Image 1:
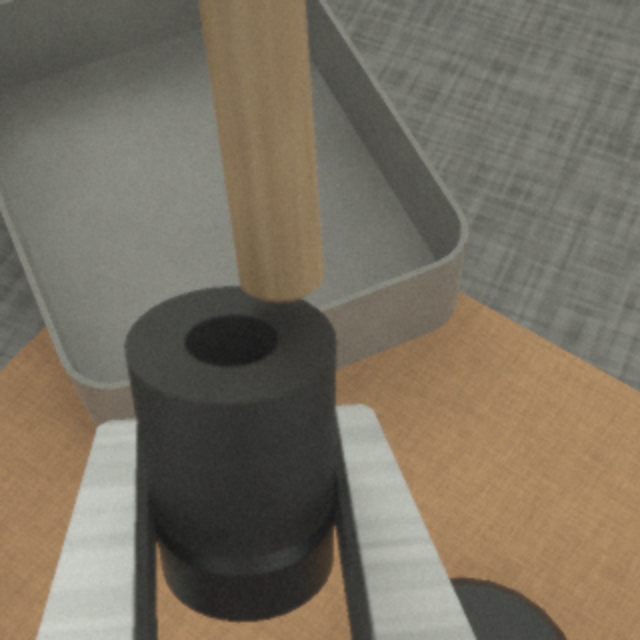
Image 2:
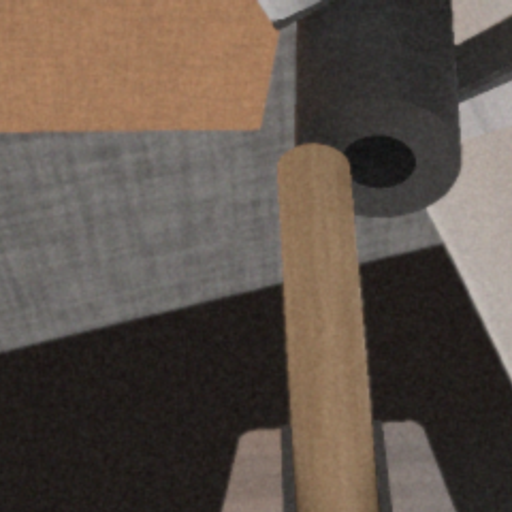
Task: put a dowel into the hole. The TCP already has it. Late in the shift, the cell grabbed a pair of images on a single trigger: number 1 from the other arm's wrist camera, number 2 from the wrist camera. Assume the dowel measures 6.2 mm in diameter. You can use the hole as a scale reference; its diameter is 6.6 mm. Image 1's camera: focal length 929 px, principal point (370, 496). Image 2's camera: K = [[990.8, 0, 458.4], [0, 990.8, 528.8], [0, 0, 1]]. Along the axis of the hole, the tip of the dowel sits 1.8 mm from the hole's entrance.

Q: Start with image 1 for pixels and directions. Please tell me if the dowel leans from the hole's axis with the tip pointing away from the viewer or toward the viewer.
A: away
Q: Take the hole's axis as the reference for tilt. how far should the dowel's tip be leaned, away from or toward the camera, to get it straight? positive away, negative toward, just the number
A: -2°
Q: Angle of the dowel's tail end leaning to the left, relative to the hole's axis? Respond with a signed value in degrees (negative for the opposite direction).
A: 4
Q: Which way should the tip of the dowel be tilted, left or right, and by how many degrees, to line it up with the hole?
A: Left, 4 degrees
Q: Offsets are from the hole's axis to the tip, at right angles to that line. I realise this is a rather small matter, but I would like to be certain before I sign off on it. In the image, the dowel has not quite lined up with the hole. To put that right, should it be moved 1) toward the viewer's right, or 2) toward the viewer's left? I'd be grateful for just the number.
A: 2
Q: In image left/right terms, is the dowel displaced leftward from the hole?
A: No
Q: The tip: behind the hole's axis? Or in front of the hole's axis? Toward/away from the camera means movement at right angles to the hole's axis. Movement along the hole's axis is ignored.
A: behind
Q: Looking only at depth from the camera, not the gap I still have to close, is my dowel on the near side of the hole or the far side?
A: It's on the far side.
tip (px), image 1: (282, 283)
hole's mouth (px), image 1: (231, 340)
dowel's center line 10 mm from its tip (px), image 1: (268, 151)
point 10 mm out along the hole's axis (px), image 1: (221, 205)
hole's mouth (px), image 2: (378, 162)
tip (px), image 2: (313, 163)
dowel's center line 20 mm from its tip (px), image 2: (327, 371)
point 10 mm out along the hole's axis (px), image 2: (381, 256)
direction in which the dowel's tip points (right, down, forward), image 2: [-0.11, -0.94, 0.32]
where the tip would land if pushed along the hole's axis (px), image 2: (313, 147)
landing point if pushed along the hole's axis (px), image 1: (283, 304)
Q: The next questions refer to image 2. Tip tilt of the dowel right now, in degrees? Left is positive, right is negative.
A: +3°
